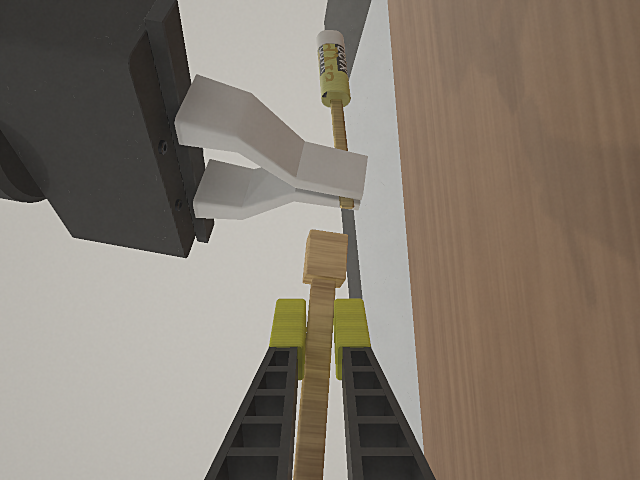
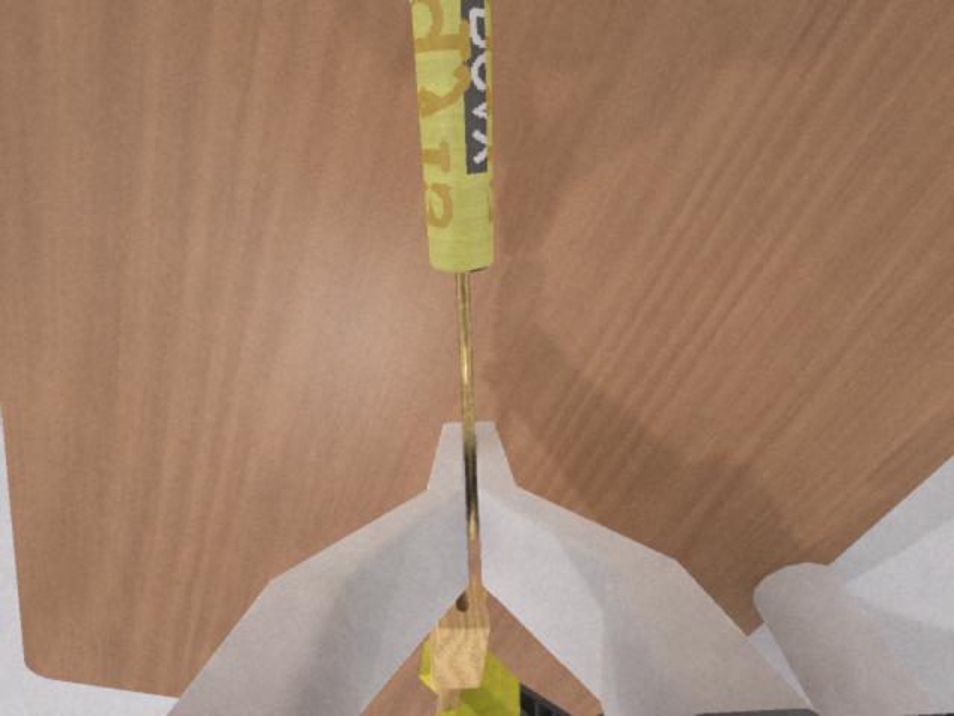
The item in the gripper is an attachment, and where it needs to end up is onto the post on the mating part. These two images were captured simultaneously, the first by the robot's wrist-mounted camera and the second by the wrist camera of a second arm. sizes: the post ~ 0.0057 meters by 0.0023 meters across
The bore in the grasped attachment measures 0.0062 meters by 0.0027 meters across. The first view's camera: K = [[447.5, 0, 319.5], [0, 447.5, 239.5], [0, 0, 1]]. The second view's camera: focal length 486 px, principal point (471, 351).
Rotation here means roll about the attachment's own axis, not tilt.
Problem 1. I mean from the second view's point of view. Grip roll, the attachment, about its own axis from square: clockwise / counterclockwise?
Counterclockwise

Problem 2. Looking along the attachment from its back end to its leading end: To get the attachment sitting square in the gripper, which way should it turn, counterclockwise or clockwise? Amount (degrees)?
Counterclockwise, 10°
